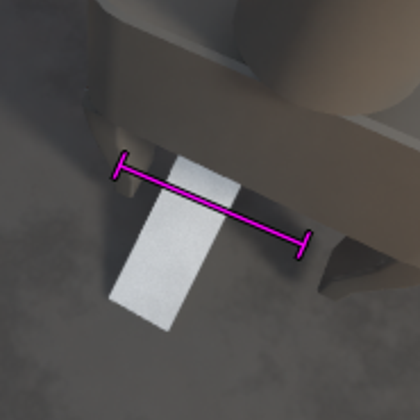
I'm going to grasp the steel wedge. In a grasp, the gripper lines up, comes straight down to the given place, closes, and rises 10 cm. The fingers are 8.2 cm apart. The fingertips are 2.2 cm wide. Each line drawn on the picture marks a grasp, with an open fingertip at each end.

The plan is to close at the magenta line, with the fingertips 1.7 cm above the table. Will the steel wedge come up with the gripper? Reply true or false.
true
